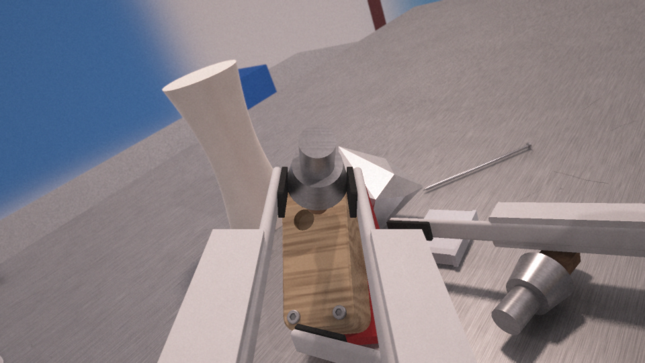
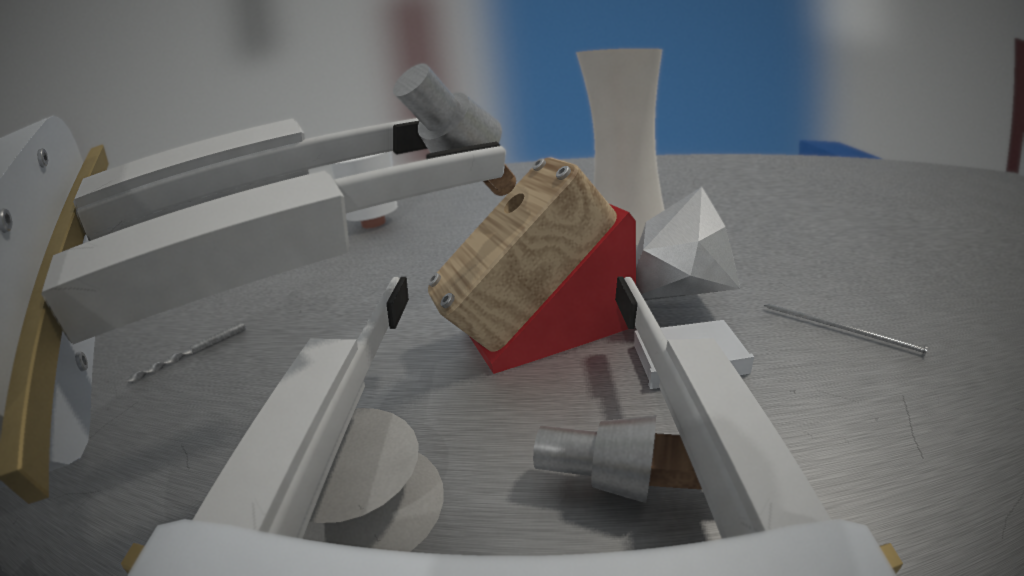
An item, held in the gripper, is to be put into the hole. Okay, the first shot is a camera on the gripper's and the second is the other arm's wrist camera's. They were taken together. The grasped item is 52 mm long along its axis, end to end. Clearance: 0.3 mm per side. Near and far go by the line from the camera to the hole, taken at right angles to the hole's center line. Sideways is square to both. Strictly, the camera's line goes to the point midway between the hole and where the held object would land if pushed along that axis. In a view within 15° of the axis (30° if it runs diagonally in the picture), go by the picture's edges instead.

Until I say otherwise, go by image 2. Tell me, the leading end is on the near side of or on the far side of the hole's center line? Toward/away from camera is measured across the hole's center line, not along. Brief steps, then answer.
Image 2: leading end at (504, 184), hole at (514, 203)
Image 1: leading end at (317, 204), hole at (303, 219)
Let g be the gap along the axis, d the offset away from image 2's camera, and s the offset to the right in image 2
s ≈ 2.2 mm
In image 2 it looks 6.6 mm out along the axis: 0.91 g + 0.42 d = 6.6
In image 1 it looks -8.3 mm across the axis (down is positive): 0.59 d - 0.81 s = -8.3
Solving: g = 12.4 mm, d = -11.0 mm
Answer: near side
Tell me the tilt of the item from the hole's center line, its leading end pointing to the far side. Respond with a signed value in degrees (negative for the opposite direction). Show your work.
If it were straight, the item would be seen about 68° from end-on
It's seen about 46° from end-on
Its back end leans 68 - 46 = 22° to the near side, so its leading end points to the far side
Answer: 22
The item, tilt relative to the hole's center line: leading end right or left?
left
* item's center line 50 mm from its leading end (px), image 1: (317, 144)
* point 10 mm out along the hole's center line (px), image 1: (294, 212)
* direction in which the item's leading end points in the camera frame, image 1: [0.00, 0.42, 0.91]
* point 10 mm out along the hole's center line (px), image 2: (496, 185)
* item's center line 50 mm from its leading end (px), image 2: (414, 84)
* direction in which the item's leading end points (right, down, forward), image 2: [0.46, 0.38, 0.80]
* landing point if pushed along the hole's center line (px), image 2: (527, 208)
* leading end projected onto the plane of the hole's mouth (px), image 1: (327, 213)
